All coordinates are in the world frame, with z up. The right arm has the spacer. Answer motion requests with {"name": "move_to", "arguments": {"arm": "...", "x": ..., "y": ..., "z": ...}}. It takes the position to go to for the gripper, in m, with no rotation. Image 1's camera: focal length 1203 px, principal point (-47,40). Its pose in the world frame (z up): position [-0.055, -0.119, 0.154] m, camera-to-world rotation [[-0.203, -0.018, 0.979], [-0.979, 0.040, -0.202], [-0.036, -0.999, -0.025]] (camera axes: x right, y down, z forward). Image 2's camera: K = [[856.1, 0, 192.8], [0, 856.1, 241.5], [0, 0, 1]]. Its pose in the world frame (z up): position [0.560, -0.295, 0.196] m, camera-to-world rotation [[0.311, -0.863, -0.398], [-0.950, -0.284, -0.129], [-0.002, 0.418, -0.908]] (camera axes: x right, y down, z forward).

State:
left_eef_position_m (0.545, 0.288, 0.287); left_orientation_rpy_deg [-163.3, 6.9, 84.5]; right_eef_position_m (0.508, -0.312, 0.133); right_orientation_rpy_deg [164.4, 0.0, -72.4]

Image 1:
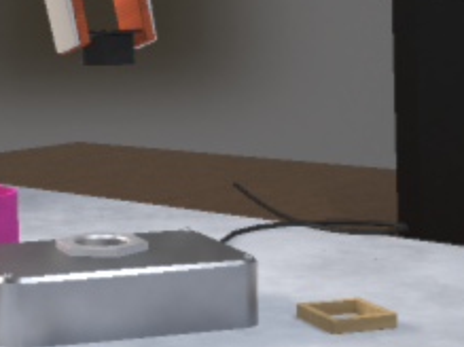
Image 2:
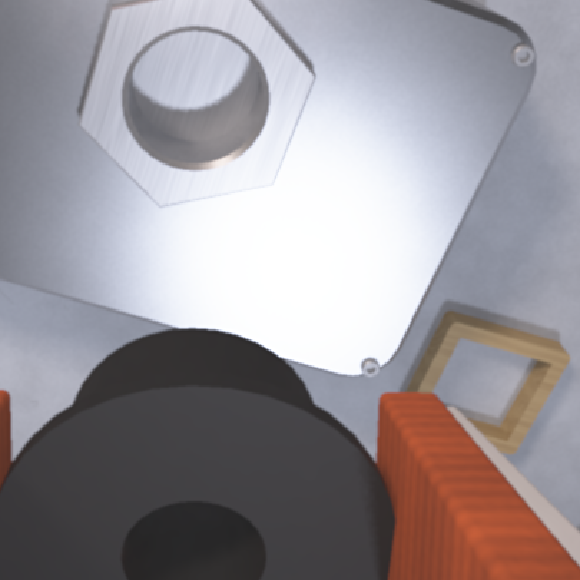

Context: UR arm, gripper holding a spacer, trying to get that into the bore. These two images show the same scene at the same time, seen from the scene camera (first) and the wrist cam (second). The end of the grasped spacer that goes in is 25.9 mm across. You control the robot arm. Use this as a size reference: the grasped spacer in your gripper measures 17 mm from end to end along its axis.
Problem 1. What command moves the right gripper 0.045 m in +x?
{"name": "move_to", "arguments": {"arm": "right", "x": 0.553, "y": -0.312, "z": 0.133}}

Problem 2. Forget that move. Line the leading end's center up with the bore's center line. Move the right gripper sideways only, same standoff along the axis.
{"name": "move_to", "arguments": {"arm": "right", "x": 0.519, "y": -0.309, "z": 0.133}}
